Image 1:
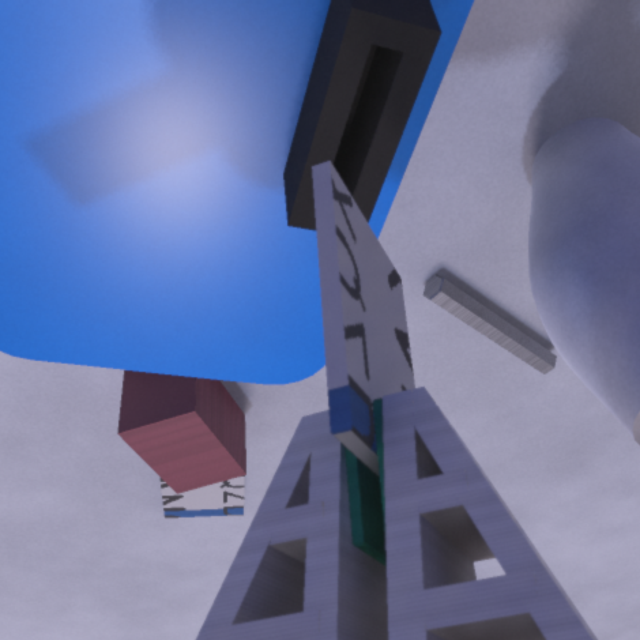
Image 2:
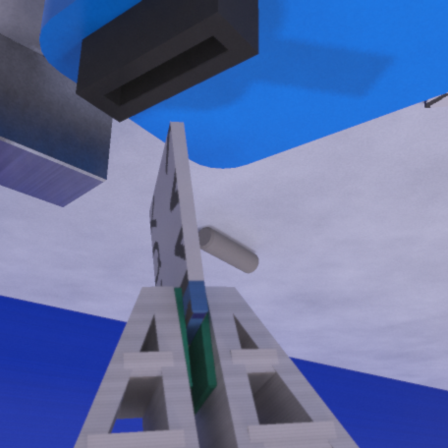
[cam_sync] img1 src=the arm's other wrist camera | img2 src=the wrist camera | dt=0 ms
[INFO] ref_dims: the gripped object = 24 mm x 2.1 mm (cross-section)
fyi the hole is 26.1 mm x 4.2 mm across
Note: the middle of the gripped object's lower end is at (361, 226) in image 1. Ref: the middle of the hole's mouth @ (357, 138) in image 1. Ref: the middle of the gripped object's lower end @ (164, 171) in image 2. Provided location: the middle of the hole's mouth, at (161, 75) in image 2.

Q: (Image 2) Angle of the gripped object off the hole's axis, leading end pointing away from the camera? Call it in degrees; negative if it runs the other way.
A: +9

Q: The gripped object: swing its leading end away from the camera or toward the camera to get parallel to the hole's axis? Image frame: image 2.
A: toward

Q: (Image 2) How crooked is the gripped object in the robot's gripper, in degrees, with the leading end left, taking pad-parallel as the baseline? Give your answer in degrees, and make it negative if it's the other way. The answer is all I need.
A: 0

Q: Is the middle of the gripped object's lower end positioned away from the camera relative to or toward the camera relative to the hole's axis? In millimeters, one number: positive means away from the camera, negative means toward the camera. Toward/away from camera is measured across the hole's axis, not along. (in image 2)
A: +1.0

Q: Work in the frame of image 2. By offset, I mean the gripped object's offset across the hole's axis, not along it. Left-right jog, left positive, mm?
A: 1.4 mm

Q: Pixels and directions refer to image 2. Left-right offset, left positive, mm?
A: -1.4 mm

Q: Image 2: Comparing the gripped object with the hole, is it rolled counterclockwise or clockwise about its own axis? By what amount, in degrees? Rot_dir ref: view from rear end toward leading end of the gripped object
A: counterclockwise, 40°

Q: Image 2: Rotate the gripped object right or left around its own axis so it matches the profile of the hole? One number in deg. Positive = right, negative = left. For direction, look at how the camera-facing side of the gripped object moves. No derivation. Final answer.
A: +40

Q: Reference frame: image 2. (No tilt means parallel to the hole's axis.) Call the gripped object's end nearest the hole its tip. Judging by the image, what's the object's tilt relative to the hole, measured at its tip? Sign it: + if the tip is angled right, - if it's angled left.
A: -7°

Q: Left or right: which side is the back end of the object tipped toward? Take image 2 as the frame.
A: Right
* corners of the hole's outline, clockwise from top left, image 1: (372, 44), (403, 53), (345, 215), (318, 210)
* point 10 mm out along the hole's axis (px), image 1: (366, 182)
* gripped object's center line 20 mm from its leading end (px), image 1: (376, 371)
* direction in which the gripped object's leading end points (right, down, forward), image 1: [-0.10, -0.87, 0.48]
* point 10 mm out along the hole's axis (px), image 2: (159, 122)
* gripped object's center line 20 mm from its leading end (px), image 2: (175, 274)
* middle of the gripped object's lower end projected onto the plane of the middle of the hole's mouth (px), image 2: (169, 79)
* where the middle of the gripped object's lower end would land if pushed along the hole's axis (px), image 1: (345, 137)

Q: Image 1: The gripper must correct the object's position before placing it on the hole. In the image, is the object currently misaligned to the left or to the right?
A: To the left

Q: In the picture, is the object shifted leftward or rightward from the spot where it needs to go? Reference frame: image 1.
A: It's shifted leftward.
